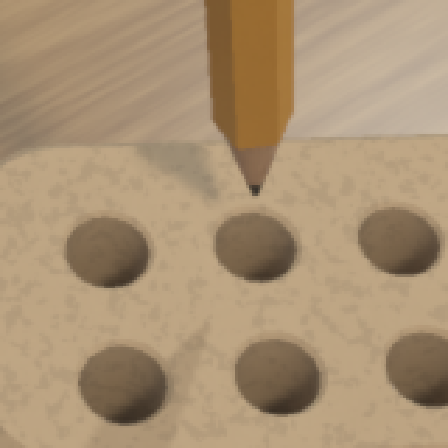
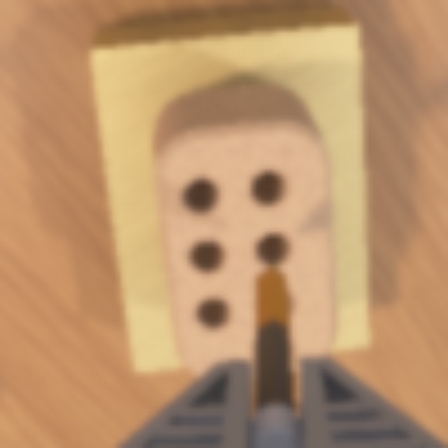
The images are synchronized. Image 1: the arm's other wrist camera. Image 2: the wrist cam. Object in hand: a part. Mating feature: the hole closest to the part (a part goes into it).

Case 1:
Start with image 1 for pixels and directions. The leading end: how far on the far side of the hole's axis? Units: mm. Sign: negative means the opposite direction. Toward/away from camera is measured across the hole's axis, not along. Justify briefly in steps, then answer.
Image 1: leading end at [255, 193], hole at [255, 243]
Image 2: leading end at [271, 264], hole at [273, 249]
Let g be the gap along the axis, d the offset away from image 1's camera, and s the offset to the right in image 1
s ≈ -1.3 mm
In image 1 it looks 4.9 mm out along the axis: 0.58 g + 0.81 d = 4.9
In image 2 it looks -1.3 mm across the axis (right is positive): 0.87 d - 0.49 s = -1.3
Solving: g = 11.6 mm, d = -2.2 mm
Final answer: -2.2
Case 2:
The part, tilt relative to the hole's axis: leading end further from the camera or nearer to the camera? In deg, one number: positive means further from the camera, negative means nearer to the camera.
8
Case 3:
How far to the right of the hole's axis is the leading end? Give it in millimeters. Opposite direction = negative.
-1.3
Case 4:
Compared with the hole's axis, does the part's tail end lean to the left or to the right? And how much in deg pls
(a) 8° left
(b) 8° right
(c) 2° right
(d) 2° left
a
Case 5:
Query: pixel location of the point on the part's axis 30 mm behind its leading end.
[250, 24]
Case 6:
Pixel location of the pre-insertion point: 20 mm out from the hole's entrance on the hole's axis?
[286, 127]
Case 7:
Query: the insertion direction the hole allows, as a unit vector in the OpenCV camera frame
[-0.13, 0.67, 0.73]
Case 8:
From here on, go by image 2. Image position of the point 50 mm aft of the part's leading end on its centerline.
[273, 343]
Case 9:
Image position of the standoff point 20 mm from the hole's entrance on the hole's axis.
[283, 289]
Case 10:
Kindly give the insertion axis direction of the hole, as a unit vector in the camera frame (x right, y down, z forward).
[-0.11, -0.41, 0.91]
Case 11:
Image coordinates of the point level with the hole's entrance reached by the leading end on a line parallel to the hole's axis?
[265, 242]
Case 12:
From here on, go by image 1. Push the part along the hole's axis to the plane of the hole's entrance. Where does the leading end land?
[239, 257]
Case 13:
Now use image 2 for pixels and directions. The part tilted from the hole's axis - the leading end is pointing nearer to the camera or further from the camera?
Further
